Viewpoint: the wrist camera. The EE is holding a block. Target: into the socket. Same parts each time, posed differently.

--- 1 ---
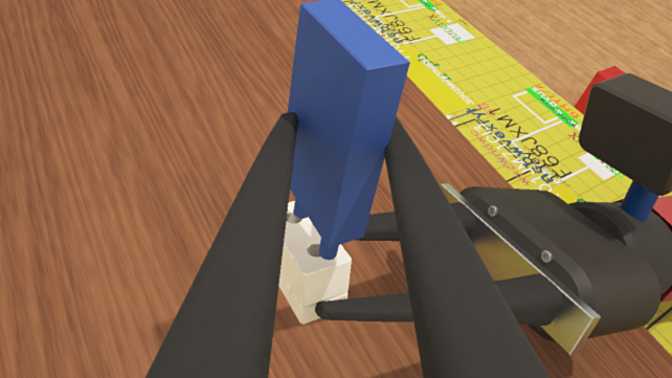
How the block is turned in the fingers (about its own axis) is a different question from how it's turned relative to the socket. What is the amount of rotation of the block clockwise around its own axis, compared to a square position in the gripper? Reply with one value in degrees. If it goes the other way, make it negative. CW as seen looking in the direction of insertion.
-29

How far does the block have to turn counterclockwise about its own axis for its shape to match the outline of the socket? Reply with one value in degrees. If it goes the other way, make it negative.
-2

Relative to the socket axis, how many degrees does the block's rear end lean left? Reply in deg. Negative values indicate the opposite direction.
-5

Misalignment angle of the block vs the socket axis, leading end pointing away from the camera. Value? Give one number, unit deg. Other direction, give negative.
8
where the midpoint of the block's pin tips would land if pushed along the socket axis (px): (313,251)

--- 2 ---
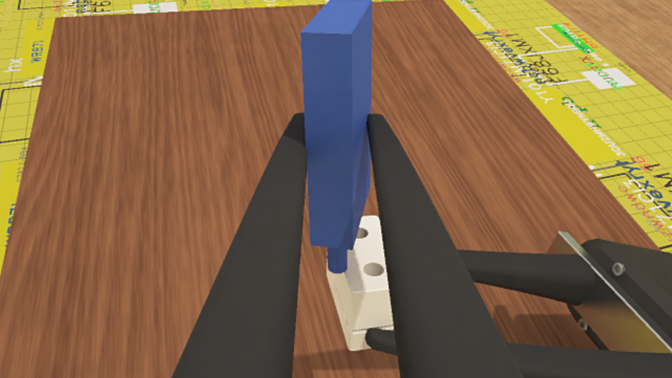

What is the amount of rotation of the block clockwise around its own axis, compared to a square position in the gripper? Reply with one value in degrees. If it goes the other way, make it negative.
12

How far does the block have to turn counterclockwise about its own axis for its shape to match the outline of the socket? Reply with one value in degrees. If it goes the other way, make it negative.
24

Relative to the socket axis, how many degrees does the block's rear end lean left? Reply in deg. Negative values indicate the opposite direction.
2

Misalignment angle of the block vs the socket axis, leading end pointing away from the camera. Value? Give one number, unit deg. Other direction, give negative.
1
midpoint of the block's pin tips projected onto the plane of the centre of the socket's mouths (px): (343,251)

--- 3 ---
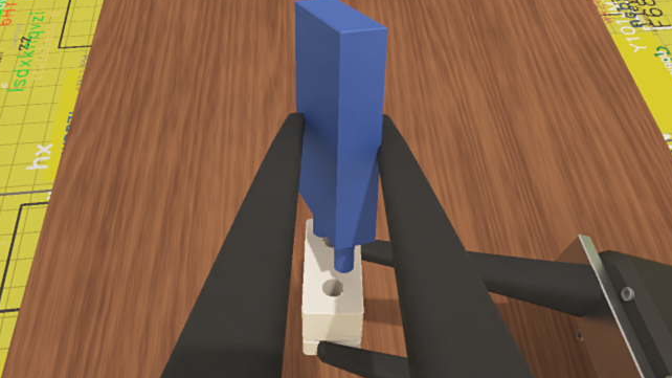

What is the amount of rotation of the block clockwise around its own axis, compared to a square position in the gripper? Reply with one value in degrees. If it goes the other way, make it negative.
-21

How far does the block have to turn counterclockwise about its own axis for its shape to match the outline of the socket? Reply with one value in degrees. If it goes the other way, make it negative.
-21

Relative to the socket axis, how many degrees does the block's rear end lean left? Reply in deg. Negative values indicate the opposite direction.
0

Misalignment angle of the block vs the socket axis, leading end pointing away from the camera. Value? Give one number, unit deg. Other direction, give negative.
-13
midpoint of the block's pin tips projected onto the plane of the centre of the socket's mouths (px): (332,256)

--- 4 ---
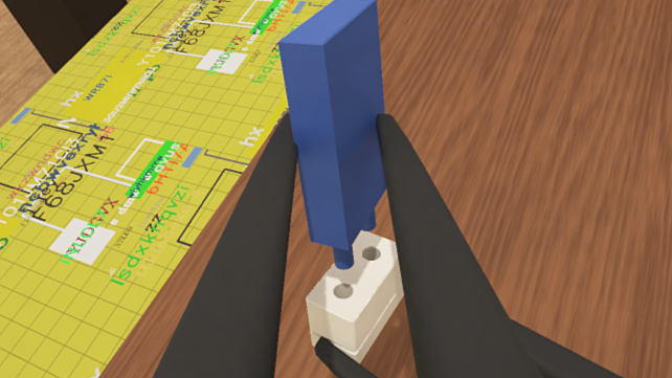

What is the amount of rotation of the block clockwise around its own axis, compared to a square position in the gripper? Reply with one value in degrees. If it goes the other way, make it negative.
25

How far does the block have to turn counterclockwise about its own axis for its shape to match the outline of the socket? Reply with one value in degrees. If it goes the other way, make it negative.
-8

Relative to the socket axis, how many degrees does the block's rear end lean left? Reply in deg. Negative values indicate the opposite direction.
3

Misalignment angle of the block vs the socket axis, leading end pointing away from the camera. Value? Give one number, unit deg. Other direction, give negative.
-3
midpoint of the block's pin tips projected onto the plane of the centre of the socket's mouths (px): (357,271)
